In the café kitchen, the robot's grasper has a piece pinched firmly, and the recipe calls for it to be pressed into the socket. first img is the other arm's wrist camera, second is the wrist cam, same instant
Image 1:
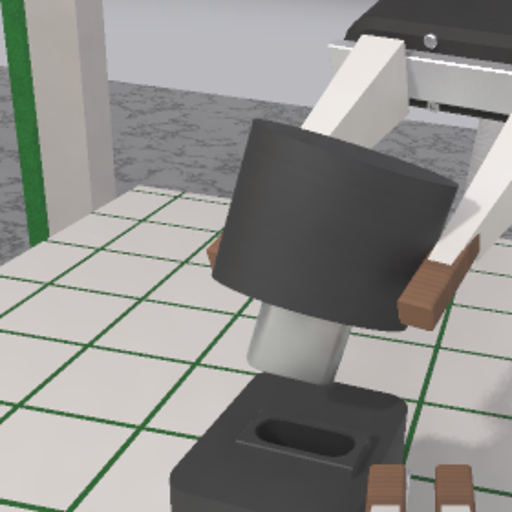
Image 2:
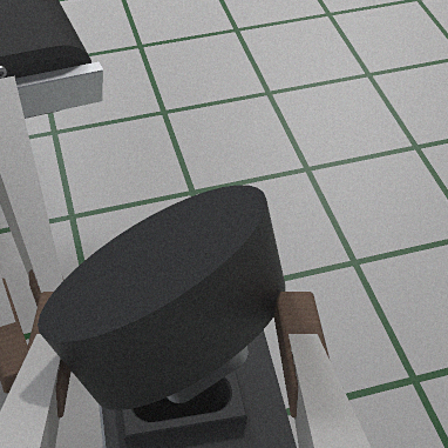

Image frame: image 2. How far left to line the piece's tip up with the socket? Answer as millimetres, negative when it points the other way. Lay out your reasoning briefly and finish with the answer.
Tip at [206, 370], socket at [181, 396]
Gap along the axis ≈ 17.6 mm
Pushed straight in, it lands at [206, 404]
Its miss has a component of 24.9 px right
Scale that way ≈ 3.64 px/mm
Offset = 24.9 / 3.64 = 6.8 mm
So: 6.8

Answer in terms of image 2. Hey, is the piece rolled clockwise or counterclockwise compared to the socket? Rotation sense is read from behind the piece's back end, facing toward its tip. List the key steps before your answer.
Across its tip, its midline runs from [168, 395] to [243, 346]
Matched to the socket, that would run from [163, 381] to [249, 359]
So it's rolled about 19° counterclockwise
So: counterclockwise

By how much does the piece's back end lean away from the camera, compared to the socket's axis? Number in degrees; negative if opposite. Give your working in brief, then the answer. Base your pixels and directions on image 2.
Tip at [206, 370]
50 mm back along its center line: [167, 287]
If it were straight, that would be at [208, 250]
The difference has a component of 32.6 px closer to the camera
At about 3.79 px/mm, that's 32.6 / 3.79 = 8.6 mm
Its back end leans asin(8.6 / 50) = 10° that way, so its tip points farther from the camera
So: -10

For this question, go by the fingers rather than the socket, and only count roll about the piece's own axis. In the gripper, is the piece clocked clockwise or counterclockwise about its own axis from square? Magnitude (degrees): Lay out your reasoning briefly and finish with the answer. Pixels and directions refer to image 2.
Across its tip, its midline runs from [168, 395] to [243, 346]
Square in the fingers, that would run from [163, 373] to [250, 367]
So it's rolled about 30° counterclockwise
So: 30° counterclockwise
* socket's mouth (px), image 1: [305, 436]
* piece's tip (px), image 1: [289, 370]
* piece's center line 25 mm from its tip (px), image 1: [316, 288]
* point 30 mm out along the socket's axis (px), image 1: [308, 340]
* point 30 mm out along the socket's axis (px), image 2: [179, 336]
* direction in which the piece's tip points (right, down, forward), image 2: [0.20, 0.60, 0.78]
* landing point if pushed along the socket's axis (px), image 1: [288, 424]

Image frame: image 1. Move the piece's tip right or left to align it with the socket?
right
